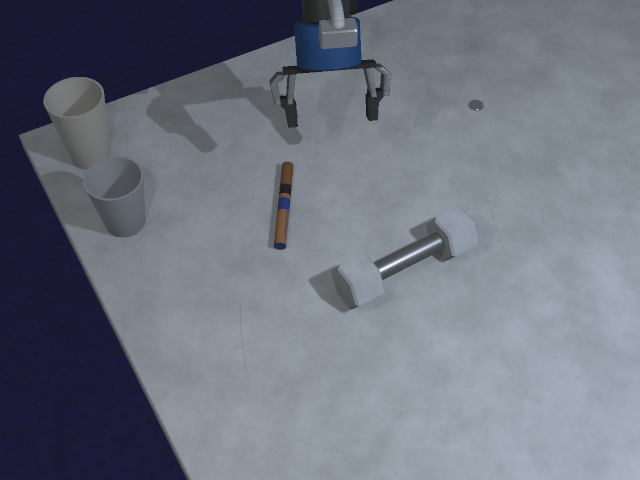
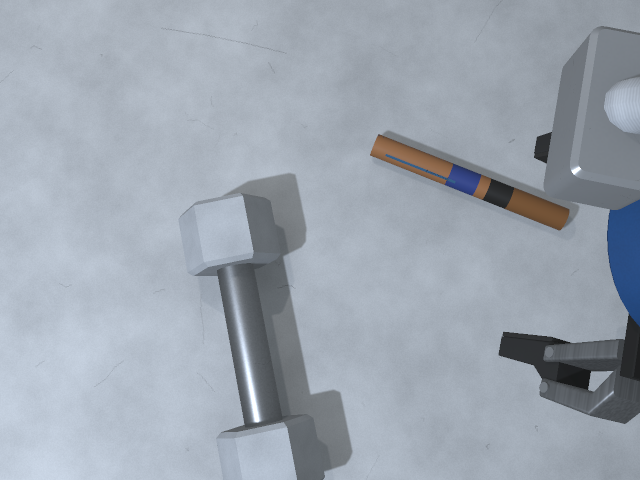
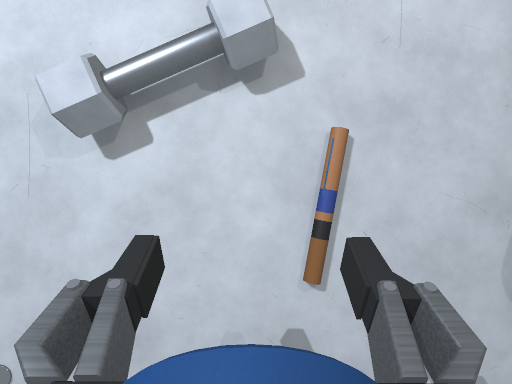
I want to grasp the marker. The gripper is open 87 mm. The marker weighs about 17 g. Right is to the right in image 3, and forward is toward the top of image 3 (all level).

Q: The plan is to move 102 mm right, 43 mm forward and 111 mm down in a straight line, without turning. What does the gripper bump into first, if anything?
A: Nothing
